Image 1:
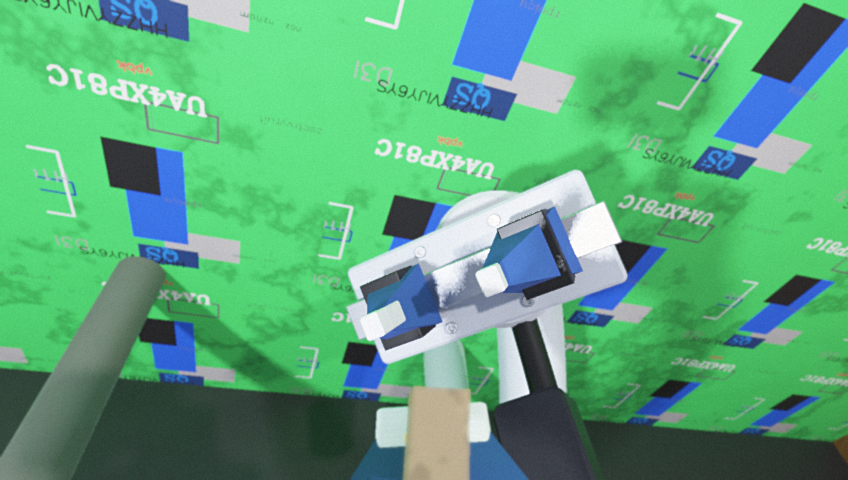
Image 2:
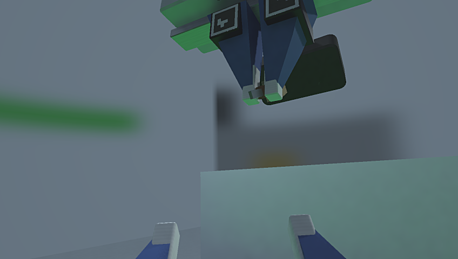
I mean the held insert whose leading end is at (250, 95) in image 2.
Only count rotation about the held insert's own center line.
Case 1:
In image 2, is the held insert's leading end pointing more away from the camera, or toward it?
toward
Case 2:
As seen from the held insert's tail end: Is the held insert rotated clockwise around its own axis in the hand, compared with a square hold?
yes
